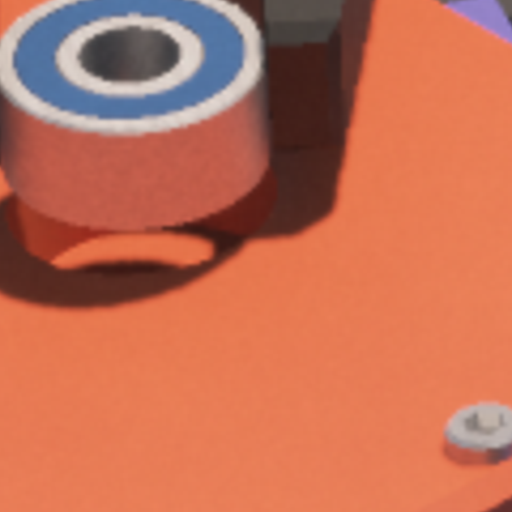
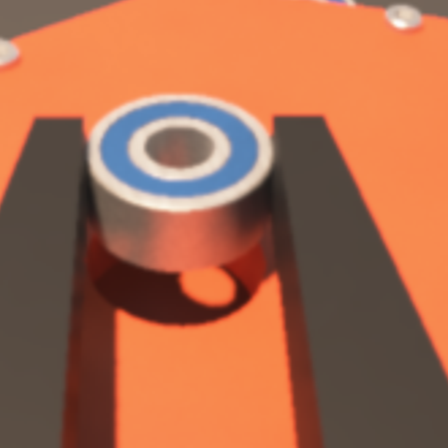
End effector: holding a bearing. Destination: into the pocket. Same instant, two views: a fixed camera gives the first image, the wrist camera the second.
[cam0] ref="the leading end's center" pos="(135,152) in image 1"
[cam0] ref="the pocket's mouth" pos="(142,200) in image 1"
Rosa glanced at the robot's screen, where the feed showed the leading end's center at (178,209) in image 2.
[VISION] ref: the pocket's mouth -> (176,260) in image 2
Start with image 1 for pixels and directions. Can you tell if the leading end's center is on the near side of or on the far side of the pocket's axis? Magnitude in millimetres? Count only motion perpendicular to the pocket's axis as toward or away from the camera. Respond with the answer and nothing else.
Near side, 2.6 mm

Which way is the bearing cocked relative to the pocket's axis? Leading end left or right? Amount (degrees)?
Left, 3 degrees

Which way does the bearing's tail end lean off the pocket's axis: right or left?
Right

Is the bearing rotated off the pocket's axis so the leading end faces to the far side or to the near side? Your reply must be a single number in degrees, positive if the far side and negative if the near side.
3
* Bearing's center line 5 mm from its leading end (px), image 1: (132,103)
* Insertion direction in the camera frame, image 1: [0.04, 0.85, 0.52]
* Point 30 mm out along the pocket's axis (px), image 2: (193,68)
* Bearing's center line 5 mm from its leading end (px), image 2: (179,178)
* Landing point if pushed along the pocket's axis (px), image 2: (175,245)
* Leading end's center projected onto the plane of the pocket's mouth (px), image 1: (143,216)
